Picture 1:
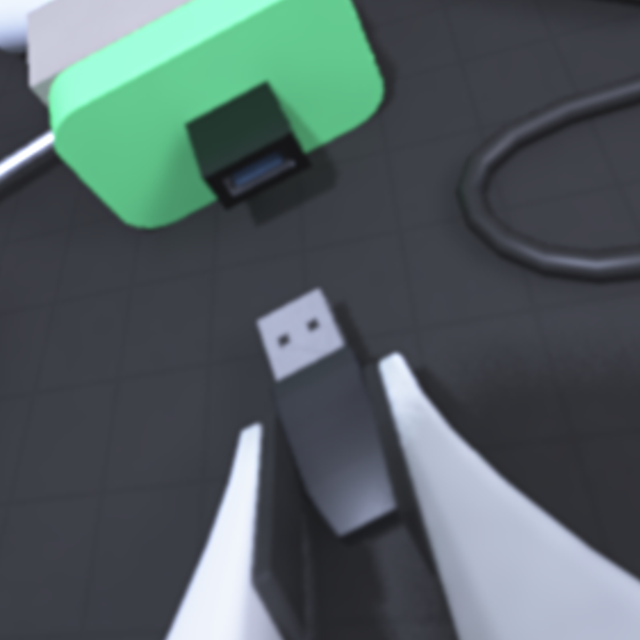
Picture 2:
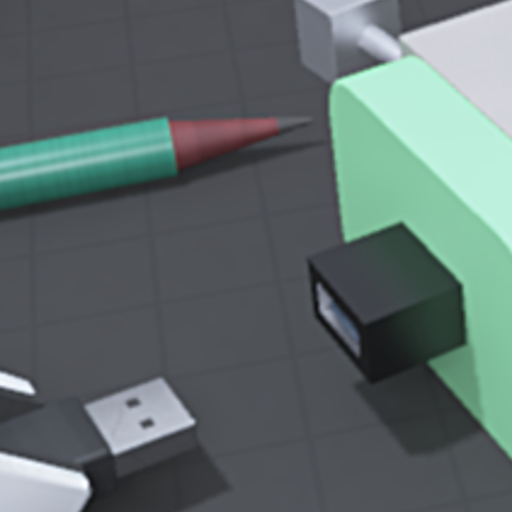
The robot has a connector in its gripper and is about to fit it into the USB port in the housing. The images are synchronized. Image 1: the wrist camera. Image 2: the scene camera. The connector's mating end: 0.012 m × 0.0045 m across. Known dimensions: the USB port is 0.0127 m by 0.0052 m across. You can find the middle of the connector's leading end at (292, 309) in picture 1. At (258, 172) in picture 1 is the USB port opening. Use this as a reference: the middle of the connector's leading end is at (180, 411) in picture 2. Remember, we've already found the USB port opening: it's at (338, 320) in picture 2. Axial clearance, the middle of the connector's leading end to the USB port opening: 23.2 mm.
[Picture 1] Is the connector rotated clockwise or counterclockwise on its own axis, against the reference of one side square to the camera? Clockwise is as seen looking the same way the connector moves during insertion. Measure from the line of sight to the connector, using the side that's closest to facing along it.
Counterclockwise
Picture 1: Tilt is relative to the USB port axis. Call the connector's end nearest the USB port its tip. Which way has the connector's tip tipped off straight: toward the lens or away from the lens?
Away from the lens, by 3°.
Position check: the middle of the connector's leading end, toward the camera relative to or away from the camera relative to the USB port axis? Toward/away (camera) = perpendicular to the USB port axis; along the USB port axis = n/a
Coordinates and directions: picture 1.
Away
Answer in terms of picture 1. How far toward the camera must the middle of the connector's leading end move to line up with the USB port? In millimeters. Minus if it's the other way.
9
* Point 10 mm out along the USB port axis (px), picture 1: (274, 212)
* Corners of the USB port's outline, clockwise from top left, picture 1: (222, 180), (283, 148), (293, 164), (233, 195)
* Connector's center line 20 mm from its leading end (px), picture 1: (335, 422)
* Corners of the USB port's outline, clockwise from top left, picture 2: (317, 283), (356, 329), (359, 358), (321, 311)
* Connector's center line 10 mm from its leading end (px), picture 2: (111, 437)
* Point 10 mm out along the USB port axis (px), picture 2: (273, 346)
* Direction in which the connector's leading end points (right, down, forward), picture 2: [0.82, -0.25, 0.51]
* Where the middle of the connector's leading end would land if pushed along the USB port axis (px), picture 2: (330, 350)
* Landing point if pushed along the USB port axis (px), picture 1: (254, 208)
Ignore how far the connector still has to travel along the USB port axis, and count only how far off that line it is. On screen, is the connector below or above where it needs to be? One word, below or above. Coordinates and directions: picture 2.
below
